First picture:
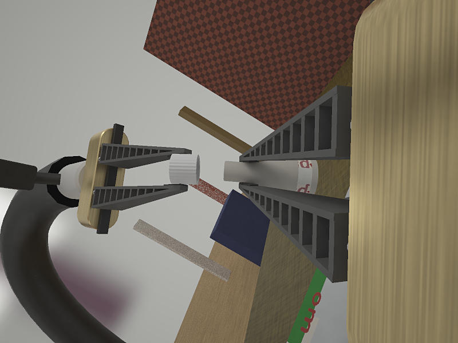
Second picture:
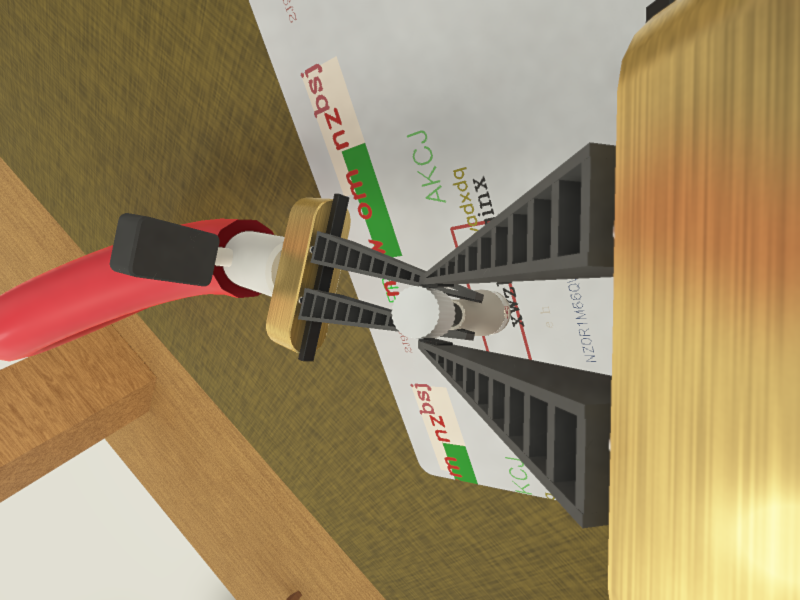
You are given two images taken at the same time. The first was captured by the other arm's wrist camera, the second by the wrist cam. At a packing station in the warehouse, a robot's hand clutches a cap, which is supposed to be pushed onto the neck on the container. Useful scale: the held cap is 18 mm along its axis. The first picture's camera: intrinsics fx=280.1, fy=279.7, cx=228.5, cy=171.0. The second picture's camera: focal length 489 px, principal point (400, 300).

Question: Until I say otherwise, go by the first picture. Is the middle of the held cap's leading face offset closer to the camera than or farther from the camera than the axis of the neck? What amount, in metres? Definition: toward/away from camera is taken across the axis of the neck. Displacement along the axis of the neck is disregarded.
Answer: Closer, 0.002 m
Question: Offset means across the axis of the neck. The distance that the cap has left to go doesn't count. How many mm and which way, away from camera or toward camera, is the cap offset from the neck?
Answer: 2 mm toward the camera.
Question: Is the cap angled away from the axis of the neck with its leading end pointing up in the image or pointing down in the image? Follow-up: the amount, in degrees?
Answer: Up, 3°
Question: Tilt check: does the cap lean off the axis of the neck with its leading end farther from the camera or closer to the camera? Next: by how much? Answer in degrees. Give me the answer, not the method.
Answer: Farther, 1°
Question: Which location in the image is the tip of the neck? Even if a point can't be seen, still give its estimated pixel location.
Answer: (224, 170)
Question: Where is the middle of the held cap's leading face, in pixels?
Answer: (198, 169)
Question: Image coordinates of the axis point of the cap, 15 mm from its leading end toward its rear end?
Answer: (177, 168)
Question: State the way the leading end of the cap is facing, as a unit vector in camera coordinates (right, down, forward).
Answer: [1.00, 0.03, -0.03]
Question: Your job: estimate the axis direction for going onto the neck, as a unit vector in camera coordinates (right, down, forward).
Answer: [1.00, 0.08, -0.04]
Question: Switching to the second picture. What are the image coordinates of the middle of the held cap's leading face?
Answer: (432, 313)
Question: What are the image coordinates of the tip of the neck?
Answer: (450, 314)
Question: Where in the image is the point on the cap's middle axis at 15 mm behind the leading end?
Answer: (418, 312)
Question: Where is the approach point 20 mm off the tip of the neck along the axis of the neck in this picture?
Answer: (434, 315)
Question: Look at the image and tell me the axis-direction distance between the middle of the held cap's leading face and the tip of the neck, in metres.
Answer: 0.019 m
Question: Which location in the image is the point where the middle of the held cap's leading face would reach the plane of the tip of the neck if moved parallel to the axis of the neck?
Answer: (447, 312)
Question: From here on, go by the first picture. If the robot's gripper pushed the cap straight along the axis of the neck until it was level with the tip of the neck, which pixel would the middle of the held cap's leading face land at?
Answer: (224, 171)
